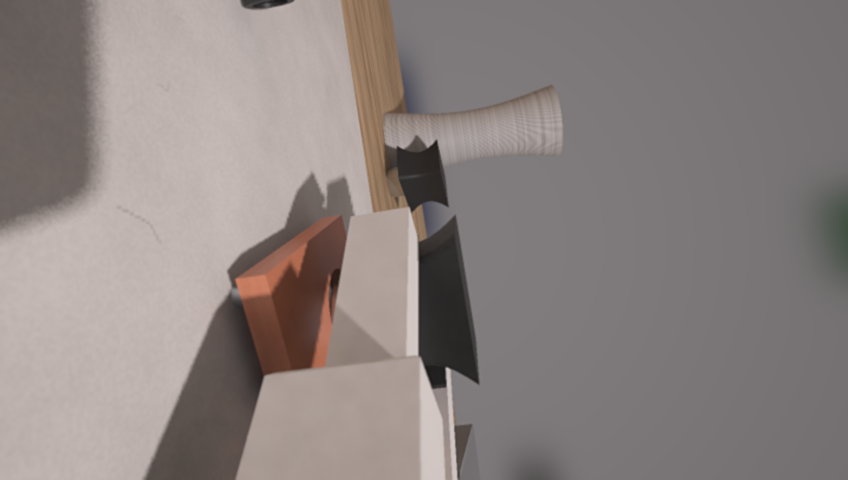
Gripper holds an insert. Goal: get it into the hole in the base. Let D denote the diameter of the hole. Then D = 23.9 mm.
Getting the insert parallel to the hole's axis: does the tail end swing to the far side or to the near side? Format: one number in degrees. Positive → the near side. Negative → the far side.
0
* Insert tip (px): (342, 312)
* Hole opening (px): (342, 306)
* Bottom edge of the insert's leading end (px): (345, 345)
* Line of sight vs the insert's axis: 72°
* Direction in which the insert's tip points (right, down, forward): [-0.98, 0.15, 0.10]
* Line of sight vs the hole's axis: 72°
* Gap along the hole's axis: 0.2 mm
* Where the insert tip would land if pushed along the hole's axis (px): (341, 312)
